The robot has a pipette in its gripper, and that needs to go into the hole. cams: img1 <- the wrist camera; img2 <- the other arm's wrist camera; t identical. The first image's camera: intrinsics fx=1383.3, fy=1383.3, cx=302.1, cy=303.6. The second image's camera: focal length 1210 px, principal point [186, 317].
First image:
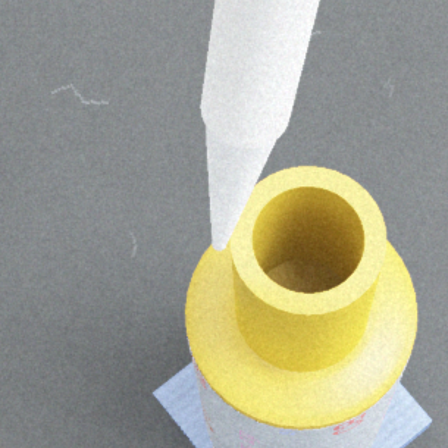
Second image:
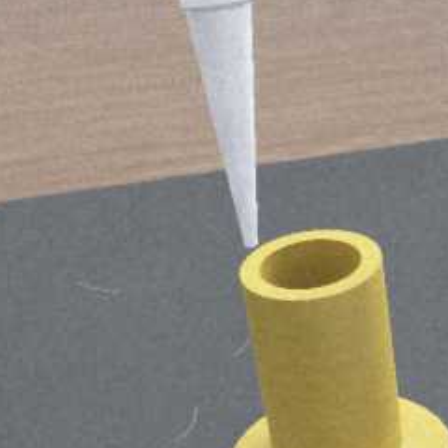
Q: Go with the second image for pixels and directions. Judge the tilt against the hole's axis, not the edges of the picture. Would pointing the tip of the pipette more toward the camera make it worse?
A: Yes
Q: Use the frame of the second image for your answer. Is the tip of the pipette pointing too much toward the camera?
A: Yes
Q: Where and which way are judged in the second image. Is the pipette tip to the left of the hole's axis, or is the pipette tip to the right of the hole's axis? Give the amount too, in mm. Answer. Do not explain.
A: left, 9 mm
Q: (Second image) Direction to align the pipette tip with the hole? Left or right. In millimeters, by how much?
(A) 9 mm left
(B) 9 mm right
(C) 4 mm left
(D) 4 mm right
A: B
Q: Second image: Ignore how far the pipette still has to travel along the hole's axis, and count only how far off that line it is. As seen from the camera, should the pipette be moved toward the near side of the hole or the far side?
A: far
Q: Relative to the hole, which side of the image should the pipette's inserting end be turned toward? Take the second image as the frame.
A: Right
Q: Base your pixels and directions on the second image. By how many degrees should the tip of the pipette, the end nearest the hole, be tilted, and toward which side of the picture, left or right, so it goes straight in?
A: 2° to the right
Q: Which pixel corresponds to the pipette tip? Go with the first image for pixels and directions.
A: [219, 244]
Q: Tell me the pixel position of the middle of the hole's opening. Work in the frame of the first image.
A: [308, 239]
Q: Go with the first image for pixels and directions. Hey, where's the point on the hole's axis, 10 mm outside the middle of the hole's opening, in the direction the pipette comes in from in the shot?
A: [310, 217]
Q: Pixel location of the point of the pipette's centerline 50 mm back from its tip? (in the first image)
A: [256, 51]
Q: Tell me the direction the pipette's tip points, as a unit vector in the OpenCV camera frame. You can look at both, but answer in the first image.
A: [-0.14, 0.39, 0.91]
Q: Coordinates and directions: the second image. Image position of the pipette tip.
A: [251, 245]
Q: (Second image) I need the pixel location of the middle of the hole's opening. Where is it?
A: [310, 263]
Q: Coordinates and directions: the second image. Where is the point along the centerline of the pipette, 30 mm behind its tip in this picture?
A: [224, 52]
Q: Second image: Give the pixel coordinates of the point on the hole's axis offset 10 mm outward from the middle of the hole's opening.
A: [302, 210]
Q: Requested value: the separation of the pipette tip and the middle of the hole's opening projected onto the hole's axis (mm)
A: 11 mm
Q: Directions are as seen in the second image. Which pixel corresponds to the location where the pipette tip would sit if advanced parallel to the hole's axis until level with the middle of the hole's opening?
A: [261, 303]
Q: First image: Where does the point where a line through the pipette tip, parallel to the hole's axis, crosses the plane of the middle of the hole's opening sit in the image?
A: [221, 267]
